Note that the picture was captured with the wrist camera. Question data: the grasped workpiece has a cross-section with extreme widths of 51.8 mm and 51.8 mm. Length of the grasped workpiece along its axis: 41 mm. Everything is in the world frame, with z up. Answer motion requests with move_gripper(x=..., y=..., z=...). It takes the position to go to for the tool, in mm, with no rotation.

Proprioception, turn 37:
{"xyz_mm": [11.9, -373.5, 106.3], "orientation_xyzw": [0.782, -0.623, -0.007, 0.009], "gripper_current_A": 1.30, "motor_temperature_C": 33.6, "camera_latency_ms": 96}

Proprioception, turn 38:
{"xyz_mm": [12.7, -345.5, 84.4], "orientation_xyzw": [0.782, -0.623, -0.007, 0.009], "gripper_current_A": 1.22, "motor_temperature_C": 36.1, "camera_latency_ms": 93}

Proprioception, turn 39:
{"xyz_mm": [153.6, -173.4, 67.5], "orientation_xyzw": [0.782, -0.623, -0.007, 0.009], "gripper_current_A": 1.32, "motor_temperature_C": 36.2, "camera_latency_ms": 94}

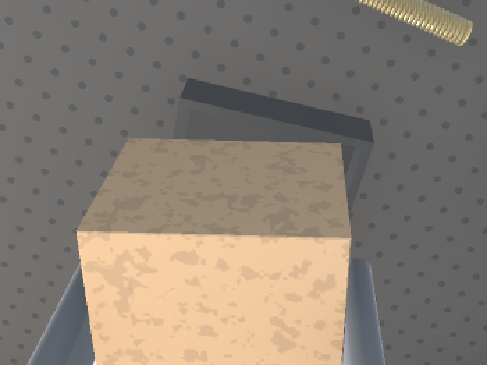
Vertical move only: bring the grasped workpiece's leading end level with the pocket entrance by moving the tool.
move_gripper(x=153.6, y=-173.4, z=37.7)

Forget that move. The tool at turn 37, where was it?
[11.9, -373.5, 106.3]

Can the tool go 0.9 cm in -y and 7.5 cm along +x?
move_gripper(x=228.6, y=-182.4, z=67.5)

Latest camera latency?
94 ms
